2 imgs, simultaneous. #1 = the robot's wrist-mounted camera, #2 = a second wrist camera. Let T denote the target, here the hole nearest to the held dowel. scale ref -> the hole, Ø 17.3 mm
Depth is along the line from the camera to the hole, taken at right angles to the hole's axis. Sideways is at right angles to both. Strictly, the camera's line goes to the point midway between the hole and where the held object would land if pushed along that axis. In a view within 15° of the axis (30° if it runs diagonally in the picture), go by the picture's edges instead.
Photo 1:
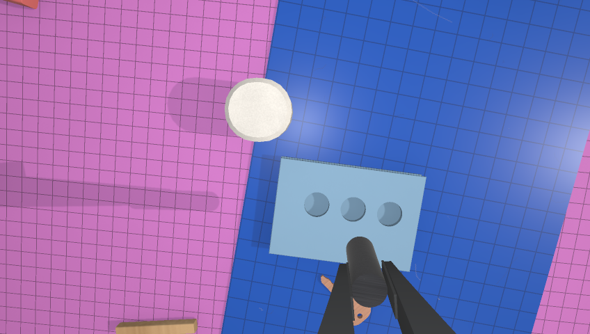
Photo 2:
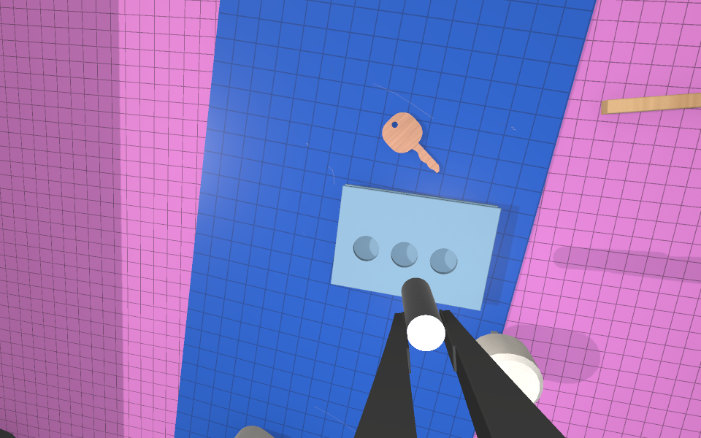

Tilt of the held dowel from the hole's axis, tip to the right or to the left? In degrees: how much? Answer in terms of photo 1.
Right, 4 degrees
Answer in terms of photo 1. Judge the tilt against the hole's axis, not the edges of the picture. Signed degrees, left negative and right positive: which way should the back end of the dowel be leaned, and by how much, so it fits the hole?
+4°
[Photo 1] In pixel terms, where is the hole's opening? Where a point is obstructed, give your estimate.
[353, 209]
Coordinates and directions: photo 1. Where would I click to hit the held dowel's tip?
[359, 249]
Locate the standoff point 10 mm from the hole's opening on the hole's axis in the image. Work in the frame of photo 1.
[355, 213]
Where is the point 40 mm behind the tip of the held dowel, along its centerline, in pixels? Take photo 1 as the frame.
[368, 287]
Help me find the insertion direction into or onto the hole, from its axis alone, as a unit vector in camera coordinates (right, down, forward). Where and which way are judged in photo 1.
[0.01, -0.12, 0.99]
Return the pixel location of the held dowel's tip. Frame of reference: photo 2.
[415, 291]
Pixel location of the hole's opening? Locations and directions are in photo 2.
[404, 254]
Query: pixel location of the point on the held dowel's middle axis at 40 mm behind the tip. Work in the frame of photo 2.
[425, 329]
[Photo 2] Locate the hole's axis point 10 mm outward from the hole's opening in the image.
[403, 259]
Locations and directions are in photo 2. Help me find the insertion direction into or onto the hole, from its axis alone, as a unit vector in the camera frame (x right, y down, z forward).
[0.16, -0.17, 0.97]
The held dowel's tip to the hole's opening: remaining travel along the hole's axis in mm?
72.2 mm
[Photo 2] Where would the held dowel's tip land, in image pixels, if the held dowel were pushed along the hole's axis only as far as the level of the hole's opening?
[414, 250]
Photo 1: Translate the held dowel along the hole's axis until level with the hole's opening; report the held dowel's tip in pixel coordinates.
[343, 213]
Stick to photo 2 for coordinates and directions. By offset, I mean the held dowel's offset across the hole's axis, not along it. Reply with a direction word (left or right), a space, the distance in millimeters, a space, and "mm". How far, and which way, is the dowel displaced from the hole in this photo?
right 6.8 mm
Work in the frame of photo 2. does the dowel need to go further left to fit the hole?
yes
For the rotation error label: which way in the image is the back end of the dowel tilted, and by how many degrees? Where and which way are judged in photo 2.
Right, 4°
